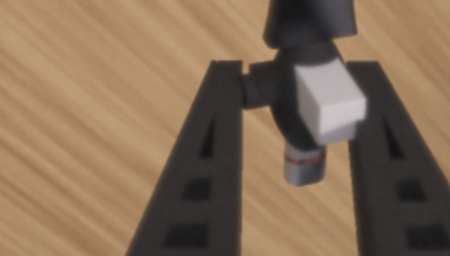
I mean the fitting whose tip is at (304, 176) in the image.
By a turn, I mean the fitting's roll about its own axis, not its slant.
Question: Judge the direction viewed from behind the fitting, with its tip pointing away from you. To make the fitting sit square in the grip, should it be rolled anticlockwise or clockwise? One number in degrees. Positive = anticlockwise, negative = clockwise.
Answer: -18
